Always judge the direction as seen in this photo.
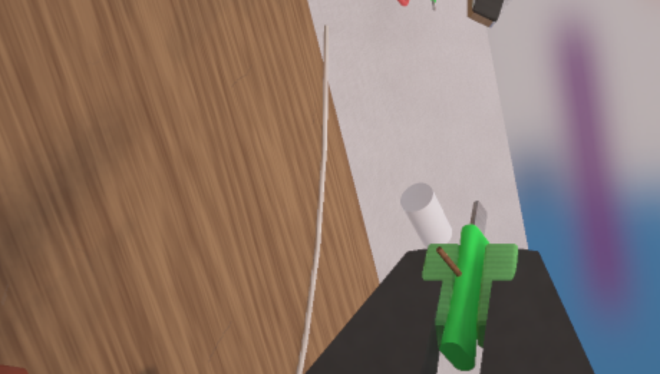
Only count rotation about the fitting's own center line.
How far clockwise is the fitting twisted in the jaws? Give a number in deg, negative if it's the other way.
-26
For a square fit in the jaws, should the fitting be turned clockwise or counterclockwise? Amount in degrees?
clockwise, 26°
